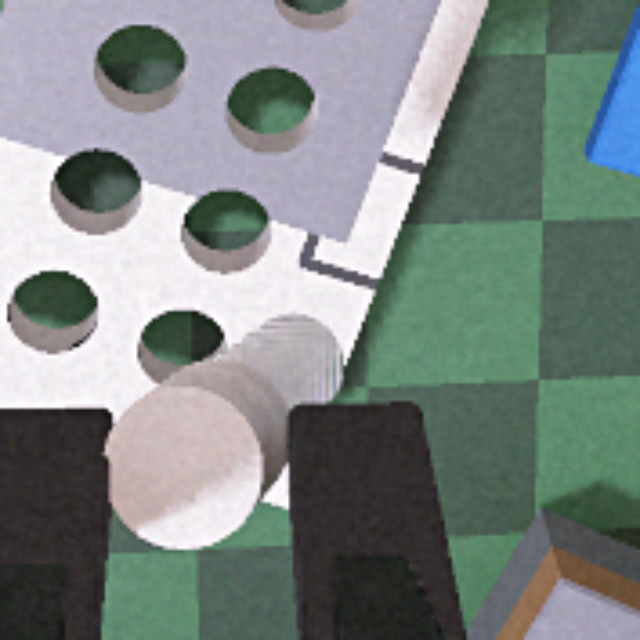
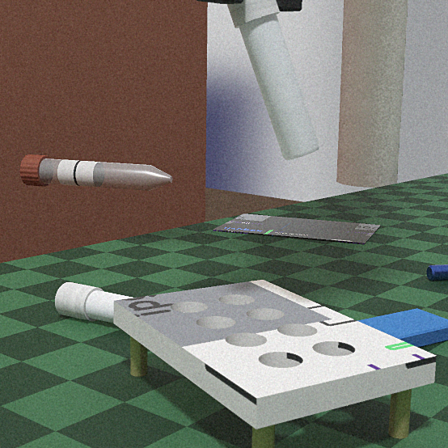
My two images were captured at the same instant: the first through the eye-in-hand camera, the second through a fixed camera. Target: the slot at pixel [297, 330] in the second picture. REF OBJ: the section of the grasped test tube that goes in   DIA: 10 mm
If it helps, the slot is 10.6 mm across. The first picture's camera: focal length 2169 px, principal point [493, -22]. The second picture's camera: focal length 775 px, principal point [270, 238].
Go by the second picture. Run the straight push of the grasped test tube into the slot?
No. Tilt the grasped test tube's back end 21° right, pivoting on its leading end. Move the grasped test tube 7.9 mm closer to the camera. Then guide it straight in.
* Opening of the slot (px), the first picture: [226, 232]
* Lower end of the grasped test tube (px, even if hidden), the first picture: [294, 363]
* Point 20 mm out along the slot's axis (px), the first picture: [227, 303]
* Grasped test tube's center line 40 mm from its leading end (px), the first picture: [207, 444]
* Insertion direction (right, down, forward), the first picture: [-0.12, -0.27, 0.95]
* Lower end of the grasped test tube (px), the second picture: [302, 154]
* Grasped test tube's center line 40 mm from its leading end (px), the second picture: [251, 3]
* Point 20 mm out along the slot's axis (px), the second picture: [300, 256]
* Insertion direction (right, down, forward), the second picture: [-0.03, 0.98, 0.21]
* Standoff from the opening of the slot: 45.4 mm
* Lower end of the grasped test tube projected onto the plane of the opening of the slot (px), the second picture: [296, 320]
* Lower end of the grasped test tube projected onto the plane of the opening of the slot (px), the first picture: [280, 191]
